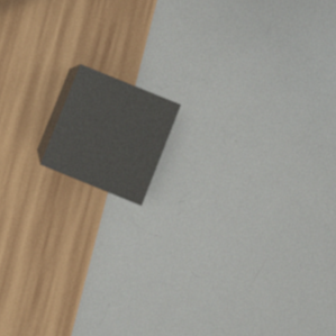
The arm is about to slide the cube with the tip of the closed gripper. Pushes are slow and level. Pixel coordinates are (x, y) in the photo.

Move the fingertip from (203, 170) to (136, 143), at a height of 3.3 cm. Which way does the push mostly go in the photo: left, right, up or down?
left

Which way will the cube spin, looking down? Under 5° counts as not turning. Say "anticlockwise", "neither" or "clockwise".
neither
